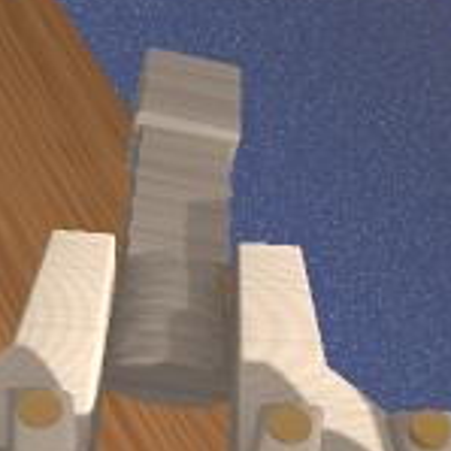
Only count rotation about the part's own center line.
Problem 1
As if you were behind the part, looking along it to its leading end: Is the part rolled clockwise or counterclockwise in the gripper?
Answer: Clockwise
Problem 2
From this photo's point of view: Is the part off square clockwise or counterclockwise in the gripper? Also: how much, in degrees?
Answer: Clockwise, 9.8°
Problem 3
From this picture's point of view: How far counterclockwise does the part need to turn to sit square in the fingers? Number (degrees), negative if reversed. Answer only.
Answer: +9.8
